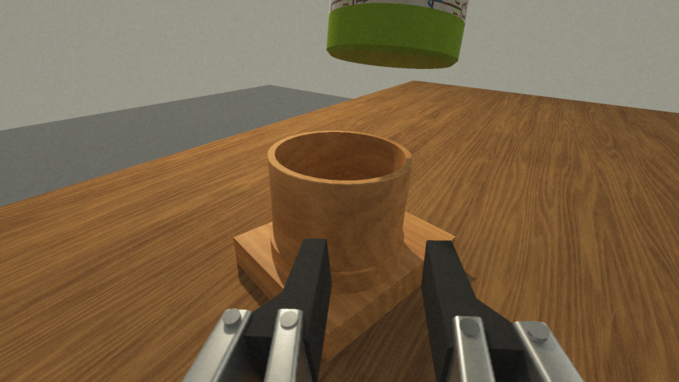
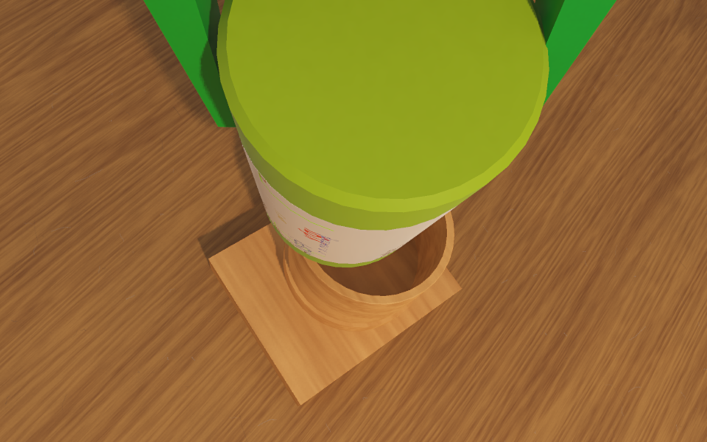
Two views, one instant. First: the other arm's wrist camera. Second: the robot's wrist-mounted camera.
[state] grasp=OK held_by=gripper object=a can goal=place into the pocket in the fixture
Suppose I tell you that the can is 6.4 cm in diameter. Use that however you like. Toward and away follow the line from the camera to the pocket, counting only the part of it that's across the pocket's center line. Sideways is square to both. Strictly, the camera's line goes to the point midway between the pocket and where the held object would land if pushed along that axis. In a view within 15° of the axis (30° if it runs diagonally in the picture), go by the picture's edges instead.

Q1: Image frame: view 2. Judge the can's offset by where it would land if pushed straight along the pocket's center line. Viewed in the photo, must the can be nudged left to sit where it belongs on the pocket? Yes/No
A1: No
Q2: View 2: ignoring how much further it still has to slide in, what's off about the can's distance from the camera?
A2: it's too close
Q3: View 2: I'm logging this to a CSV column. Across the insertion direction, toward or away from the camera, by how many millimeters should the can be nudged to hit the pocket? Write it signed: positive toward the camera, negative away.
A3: -13.0
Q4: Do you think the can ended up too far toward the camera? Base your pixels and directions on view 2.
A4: Yes
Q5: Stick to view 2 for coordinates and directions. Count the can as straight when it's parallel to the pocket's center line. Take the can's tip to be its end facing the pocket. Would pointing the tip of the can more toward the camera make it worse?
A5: No
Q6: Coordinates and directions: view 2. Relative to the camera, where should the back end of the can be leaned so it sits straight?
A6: Away from the camera
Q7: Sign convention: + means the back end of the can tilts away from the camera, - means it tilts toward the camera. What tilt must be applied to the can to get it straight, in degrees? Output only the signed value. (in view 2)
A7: +12
